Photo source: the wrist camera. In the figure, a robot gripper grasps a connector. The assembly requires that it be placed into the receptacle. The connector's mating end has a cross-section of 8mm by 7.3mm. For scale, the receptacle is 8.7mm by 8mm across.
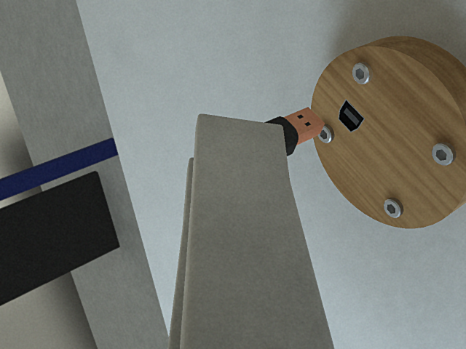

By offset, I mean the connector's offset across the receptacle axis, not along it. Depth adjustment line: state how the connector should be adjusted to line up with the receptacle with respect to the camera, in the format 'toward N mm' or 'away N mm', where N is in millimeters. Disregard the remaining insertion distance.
toward 0.9 mm
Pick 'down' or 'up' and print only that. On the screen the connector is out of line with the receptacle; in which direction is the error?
up
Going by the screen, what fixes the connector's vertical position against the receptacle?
Bring it lower
